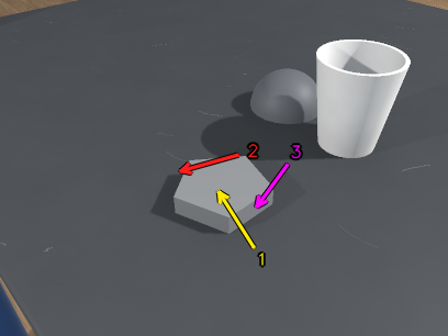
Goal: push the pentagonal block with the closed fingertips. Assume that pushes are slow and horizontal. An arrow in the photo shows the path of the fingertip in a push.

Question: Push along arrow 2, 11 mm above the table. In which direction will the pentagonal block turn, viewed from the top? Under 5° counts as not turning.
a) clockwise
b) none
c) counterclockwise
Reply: c

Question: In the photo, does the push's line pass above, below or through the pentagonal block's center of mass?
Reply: Above it

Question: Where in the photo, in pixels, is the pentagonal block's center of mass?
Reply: (222, 190)

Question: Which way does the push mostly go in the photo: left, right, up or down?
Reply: left

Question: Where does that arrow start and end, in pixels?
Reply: From (237, 155) to (181, 170)
